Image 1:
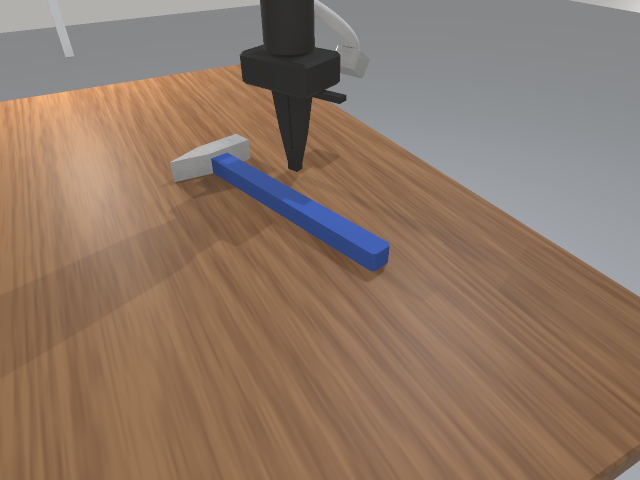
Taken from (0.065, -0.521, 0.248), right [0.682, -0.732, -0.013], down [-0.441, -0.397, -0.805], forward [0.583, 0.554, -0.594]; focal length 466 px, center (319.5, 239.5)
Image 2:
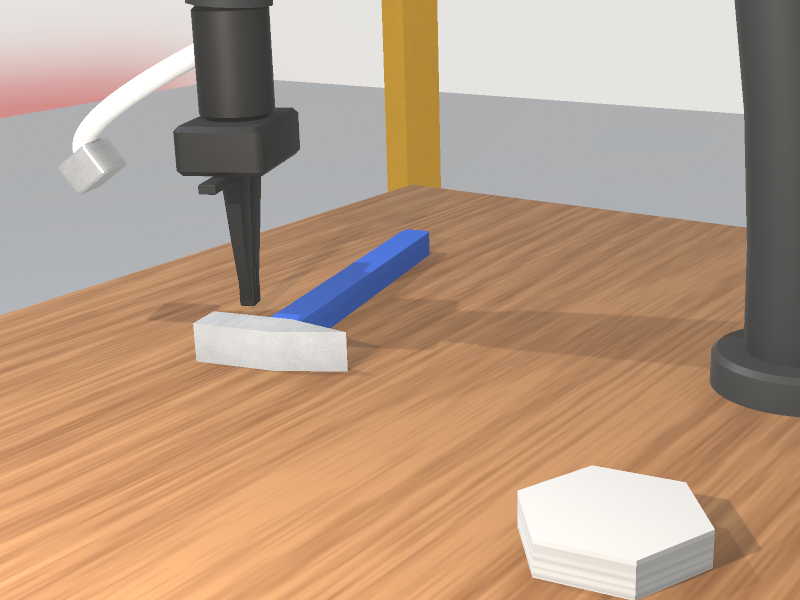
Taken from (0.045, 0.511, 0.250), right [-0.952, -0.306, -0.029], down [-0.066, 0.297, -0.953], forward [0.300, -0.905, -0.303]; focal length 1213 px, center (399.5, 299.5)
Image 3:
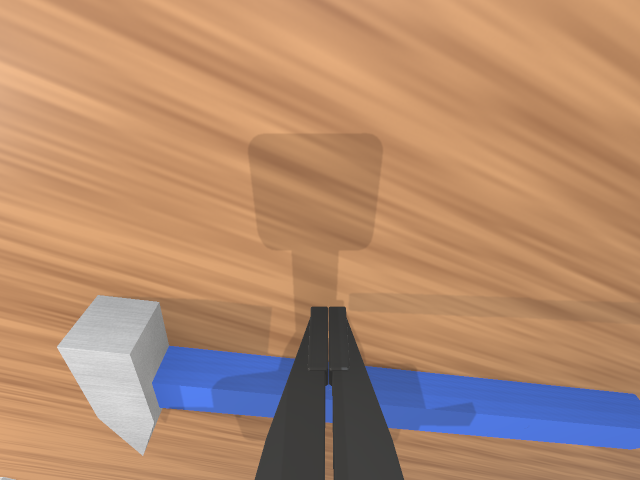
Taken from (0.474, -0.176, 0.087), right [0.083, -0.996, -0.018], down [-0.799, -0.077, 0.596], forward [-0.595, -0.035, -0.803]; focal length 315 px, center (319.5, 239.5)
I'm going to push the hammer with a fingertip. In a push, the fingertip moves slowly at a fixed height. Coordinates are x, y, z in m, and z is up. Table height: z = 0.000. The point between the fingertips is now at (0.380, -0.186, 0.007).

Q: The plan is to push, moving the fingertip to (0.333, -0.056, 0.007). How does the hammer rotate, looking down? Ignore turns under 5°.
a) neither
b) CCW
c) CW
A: b
